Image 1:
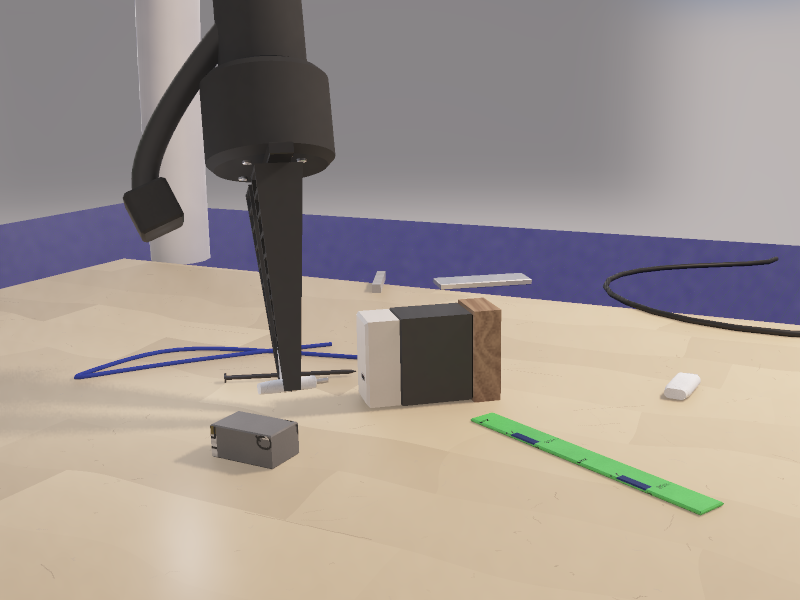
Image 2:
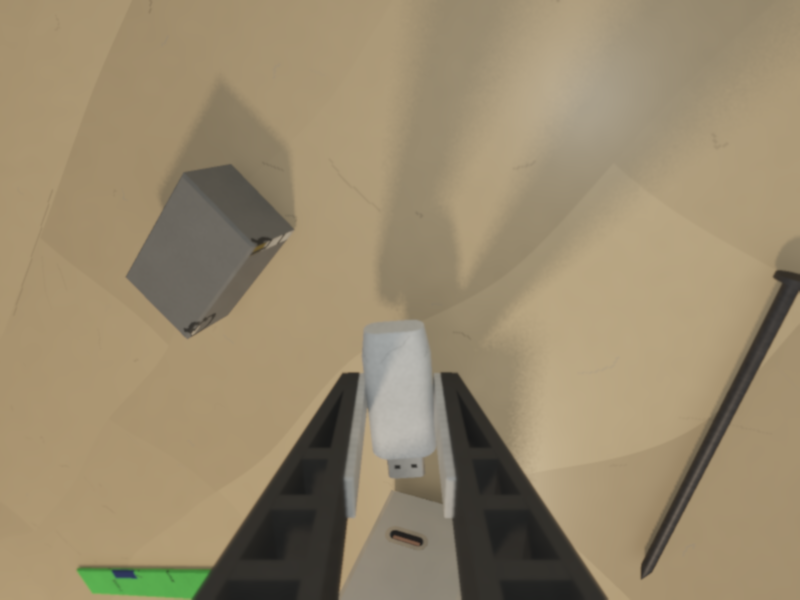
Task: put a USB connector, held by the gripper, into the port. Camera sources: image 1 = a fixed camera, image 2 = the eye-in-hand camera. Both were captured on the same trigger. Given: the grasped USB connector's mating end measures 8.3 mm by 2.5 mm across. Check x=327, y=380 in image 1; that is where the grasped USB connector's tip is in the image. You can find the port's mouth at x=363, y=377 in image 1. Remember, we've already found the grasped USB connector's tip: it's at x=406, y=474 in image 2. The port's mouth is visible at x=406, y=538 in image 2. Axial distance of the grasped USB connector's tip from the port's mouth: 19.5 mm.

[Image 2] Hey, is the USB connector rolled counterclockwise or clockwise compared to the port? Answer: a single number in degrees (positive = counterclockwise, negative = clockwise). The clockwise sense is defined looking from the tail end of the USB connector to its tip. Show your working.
Across its tip, its midline runs from x=388, y=475 to x=425, y=473
Matched to the port, that would run from x=389, y=471 to x=424, y=478
So it's rolled about 20° counterclockwise
=> +20
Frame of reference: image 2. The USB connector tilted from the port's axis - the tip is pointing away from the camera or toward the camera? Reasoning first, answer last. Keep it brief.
Tip at x=406, y=474
30 mm back along its center line: x=396, y=355
If it were straight, that would be at x=407, y=357
The difference has a component of 2.5 px away from the camera
At about 2.48 px/mm, that's 2.5 / 2.48 = 1.0 mm
Its tail end leans asin(1.0 / 30) = 2° that way, so its tip points toward the camera
=> Toward
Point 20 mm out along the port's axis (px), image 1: x=326, y=380
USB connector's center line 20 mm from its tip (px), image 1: x=289, y=384
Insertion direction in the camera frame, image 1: [0.97, -0.07, 0.23]
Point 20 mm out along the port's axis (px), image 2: x=406, y=472
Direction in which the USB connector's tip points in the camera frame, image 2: [0.08, 0.93, 0.35]
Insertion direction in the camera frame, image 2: [0.00, 0.92, 0.39]
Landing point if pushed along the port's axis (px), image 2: x=406, y=538
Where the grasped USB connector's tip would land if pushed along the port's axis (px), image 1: x=363, y=377
